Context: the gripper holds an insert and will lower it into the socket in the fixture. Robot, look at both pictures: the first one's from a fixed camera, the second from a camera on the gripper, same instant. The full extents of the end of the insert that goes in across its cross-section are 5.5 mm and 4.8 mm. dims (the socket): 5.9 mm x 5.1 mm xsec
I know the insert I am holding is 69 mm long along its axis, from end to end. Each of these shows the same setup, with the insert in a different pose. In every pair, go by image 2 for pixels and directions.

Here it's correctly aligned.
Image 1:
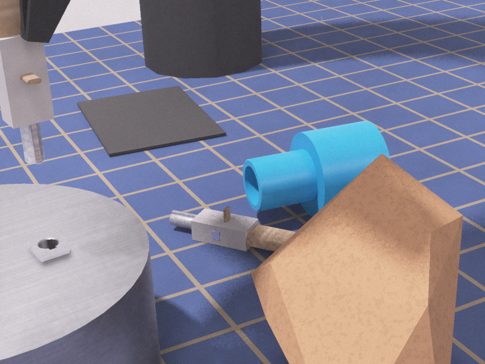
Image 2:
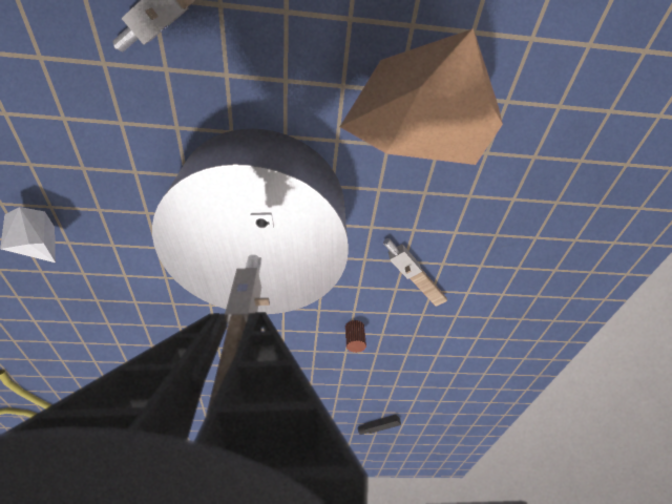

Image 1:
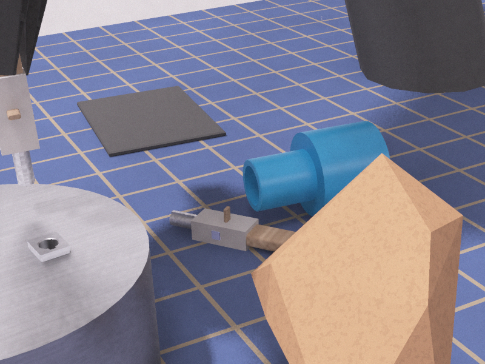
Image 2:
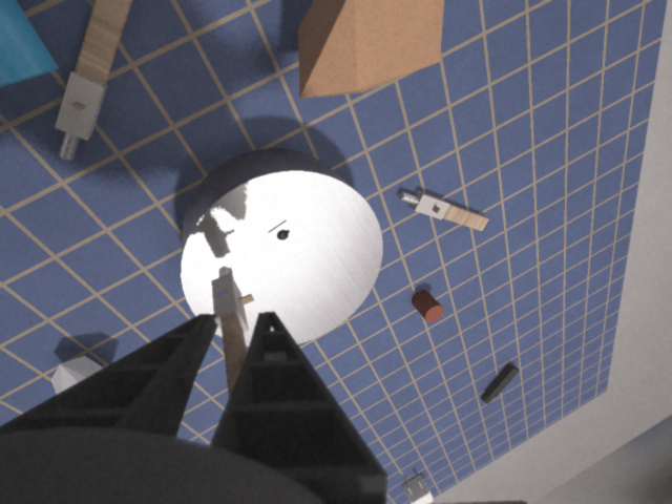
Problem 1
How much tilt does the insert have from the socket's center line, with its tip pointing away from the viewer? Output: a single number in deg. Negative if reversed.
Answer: -1.8
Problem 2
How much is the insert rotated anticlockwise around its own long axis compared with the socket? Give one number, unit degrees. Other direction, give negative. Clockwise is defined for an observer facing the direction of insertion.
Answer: -14.2
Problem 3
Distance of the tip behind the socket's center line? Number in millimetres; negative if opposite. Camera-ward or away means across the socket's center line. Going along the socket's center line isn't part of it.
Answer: 4.5
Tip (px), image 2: (224, 270)
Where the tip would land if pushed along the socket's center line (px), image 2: (223, 262)
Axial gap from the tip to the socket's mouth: 6.1 mm
